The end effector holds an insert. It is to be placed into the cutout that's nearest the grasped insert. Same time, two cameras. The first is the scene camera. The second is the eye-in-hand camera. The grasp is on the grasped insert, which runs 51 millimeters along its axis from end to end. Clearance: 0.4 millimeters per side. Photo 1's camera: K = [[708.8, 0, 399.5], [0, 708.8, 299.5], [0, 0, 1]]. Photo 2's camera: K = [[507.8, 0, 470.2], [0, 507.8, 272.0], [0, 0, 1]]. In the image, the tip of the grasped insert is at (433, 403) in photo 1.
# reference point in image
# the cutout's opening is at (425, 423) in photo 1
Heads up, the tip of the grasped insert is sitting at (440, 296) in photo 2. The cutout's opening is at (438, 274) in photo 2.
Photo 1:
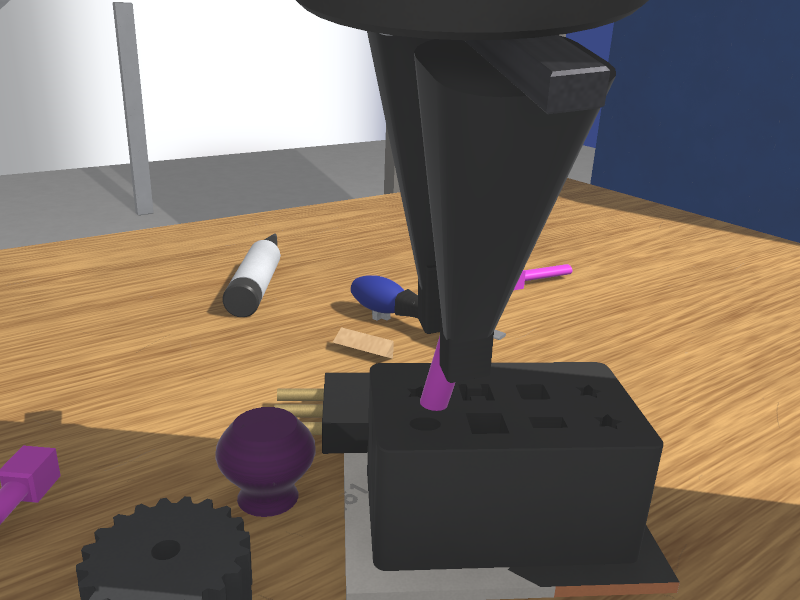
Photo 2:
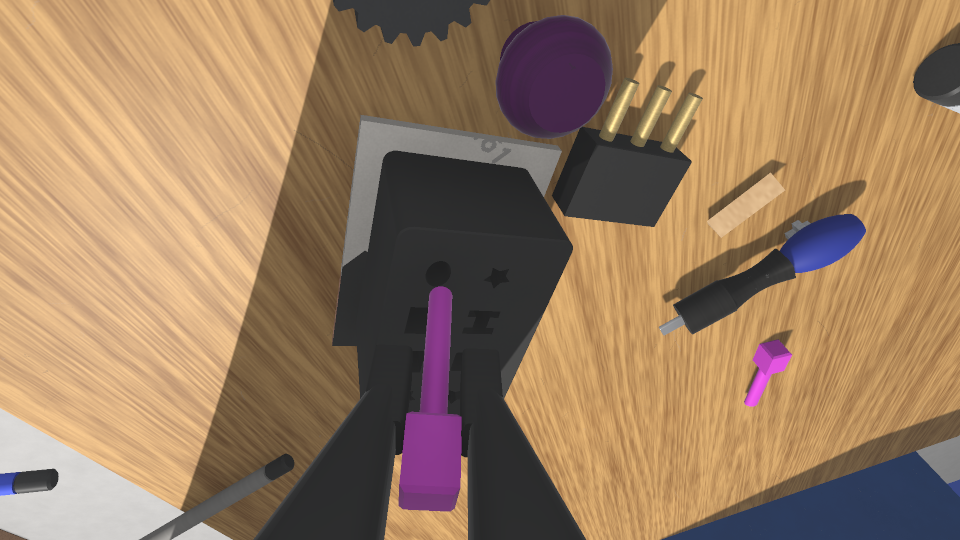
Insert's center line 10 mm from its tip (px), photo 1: (442, 375)
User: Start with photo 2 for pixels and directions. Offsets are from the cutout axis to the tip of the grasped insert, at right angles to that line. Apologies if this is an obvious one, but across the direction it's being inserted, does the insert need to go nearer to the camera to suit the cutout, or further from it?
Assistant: nearer
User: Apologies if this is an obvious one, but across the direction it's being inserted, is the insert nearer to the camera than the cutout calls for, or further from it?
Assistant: further
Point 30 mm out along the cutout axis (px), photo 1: (431, 326)
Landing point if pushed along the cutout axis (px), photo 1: (432, 423)
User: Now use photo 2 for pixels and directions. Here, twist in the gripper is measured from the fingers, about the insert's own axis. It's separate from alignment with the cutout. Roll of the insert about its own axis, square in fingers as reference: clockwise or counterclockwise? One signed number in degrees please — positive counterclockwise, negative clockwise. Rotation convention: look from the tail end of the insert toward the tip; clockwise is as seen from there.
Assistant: -3
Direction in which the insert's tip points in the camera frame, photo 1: [-0.21, 0.82, 0.53]
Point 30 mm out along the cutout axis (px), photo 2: (460, 361)
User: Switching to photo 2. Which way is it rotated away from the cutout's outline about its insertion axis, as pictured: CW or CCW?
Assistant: CCW
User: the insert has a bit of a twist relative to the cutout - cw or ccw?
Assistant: ccw
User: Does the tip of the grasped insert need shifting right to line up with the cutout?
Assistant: Yes
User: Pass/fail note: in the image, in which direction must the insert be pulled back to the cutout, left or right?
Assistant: Right
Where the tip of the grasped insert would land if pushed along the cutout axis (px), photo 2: (436, 279)
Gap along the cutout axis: 6.7 mm
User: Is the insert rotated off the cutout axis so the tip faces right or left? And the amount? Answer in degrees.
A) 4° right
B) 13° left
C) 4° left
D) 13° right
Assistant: D
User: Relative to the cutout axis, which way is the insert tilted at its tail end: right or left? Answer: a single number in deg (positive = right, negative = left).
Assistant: -13
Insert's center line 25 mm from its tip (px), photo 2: (435, 382)
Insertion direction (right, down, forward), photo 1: [-0.04, 0.92, 0.39]
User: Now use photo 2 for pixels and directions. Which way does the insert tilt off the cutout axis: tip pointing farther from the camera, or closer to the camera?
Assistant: Closer
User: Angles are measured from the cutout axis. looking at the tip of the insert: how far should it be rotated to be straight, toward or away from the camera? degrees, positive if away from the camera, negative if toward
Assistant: +4°
